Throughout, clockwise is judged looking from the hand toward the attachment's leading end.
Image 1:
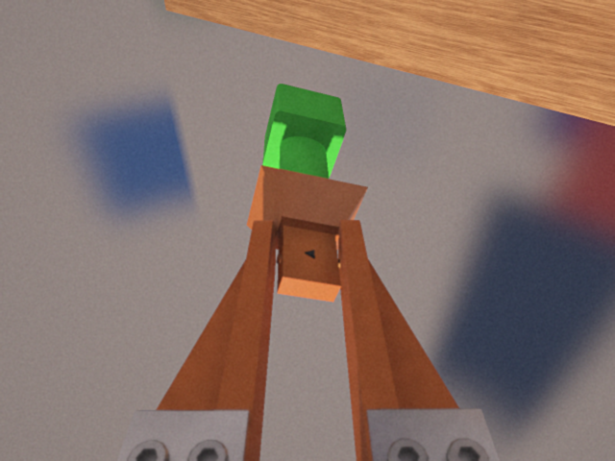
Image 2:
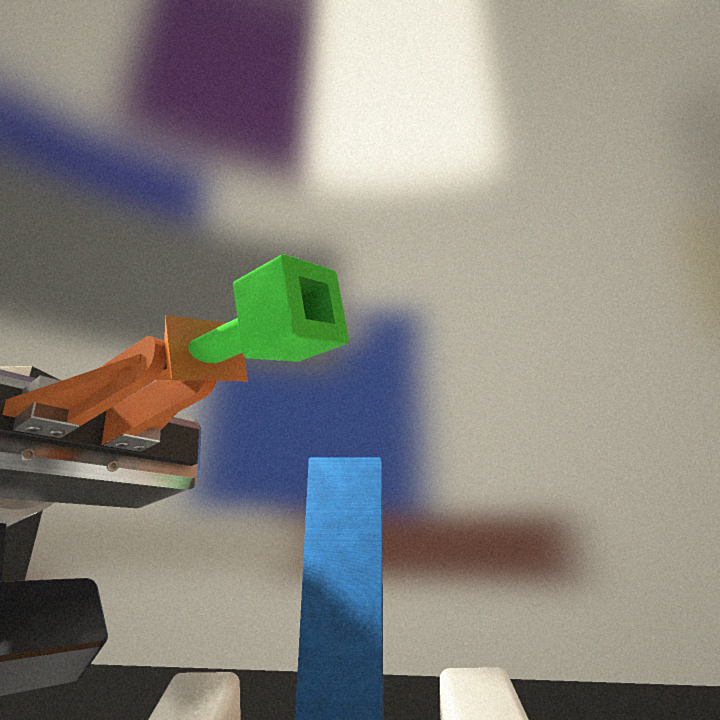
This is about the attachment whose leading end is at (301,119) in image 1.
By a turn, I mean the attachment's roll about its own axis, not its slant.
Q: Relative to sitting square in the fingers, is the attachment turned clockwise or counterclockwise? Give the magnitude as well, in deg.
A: Clockwise, 15°
